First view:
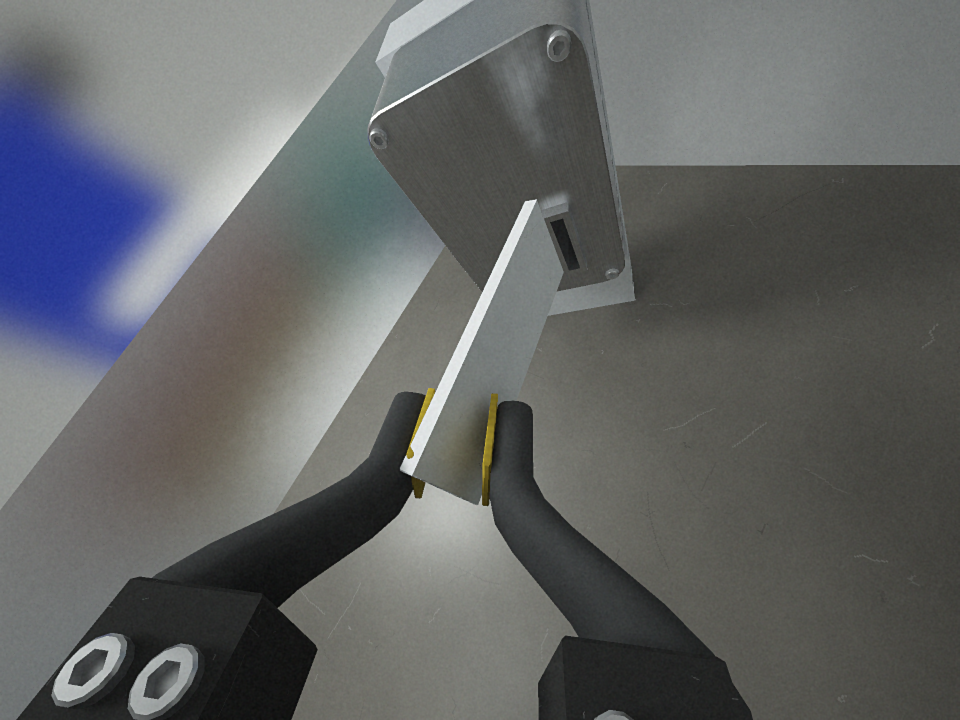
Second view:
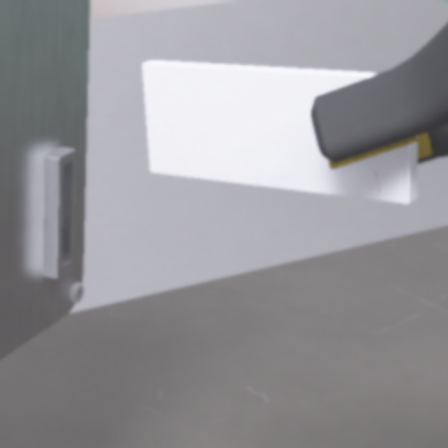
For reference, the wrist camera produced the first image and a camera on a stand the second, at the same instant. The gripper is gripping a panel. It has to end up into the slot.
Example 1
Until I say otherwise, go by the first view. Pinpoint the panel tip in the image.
[546, 239]
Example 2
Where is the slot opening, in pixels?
[566, 246]
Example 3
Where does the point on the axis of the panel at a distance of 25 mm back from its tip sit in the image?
[516, 311]
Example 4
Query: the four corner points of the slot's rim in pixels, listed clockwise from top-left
[550, 222], [563, 218], [580, 268], [569, 270]
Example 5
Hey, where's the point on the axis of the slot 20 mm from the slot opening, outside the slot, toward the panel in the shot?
[567, 291]
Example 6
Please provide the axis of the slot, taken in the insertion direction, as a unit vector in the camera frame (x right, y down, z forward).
[0.09, -0.91, 0.41]
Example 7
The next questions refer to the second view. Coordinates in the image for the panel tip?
[150, 116]
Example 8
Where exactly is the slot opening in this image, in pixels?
[67, 214]
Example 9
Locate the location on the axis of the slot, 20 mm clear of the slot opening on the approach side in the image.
[139, 227]
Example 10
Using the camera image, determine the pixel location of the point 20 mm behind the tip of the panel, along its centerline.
[217, 122]
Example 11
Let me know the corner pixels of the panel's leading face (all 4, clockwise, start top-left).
[142, 63], [151, 60], [158, 168], [150, 171]
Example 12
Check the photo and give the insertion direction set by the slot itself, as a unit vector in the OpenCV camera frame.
[-0.86, -0.22, 0.46]
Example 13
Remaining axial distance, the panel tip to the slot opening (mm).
21.4 mm
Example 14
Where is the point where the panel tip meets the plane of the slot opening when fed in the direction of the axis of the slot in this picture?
[70, 105]
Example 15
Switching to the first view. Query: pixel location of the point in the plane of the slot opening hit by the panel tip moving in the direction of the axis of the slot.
[546, 185]
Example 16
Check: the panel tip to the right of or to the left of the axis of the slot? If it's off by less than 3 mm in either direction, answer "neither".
Left
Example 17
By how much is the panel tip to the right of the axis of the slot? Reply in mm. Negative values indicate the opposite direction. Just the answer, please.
-6.2
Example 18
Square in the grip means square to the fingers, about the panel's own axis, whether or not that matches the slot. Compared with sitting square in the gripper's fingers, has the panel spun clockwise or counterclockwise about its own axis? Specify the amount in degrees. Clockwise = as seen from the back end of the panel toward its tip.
25 deg counterclockwise
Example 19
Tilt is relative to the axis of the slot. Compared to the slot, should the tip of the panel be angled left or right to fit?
Left.
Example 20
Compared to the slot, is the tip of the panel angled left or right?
Right.
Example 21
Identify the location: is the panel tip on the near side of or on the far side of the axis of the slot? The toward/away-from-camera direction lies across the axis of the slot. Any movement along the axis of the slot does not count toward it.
Near side
